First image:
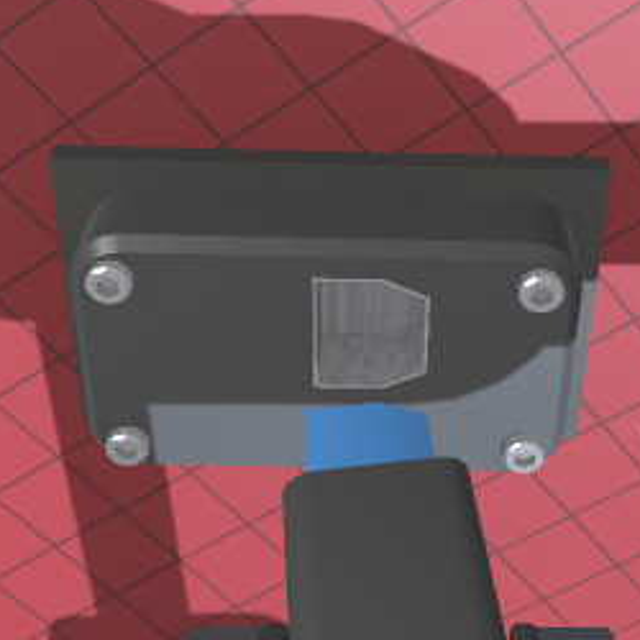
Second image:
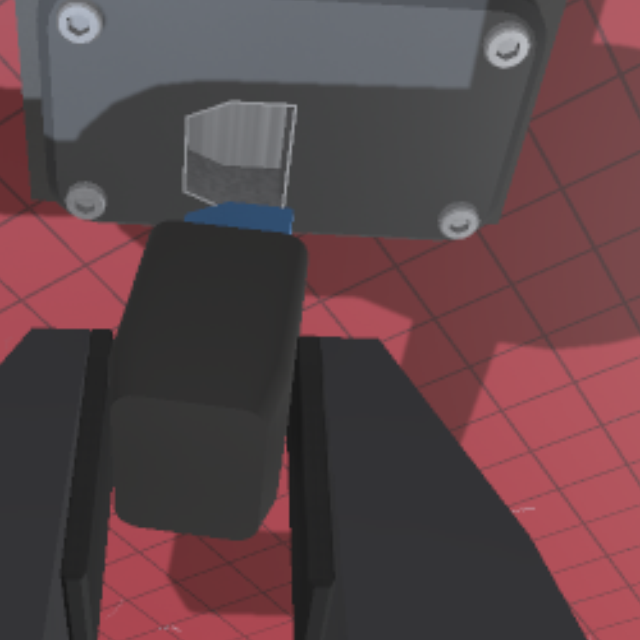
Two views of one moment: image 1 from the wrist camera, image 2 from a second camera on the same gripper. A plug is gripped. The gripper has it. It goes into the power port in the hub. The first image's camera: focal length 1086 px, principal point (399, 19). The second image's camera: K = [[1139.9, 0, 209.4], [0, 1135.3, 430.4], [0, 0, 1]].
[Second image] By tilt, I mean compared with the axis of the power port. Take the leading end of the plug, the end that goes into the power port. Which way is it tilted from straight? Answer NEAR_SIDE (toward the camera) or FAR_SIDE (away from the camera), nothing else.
FAR_SIDE

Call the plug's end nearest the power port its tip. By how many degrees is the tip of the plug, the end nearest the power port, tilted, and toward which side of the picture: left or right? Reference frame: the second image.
8° to the right

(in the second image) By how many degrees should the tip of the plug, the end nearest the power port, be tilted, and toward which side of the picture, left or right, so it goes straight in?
8° to the left

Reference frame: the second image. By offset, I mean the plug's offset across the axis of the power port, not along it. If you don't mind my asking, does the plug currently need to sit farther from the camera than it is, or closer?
closer

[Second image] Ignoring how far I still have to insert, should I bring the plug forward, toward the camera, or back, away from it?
I should bring it forward.
